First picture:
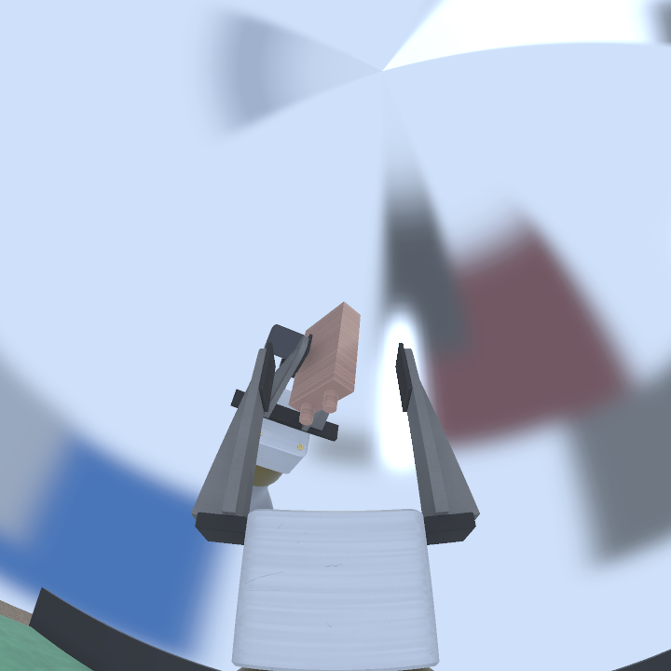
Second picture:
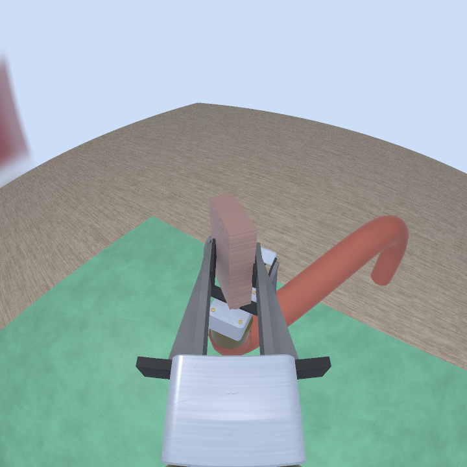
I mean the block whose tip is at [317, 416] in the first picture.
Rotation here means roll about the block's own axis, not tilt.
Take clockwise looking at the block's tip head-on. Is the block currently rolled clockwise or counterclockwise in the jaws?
Clockwise
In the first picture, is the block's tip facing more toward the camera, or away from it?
Toward
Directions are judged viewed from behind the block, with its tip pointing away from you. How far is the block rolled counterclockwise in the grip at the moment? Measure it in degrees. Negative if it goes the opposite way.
19
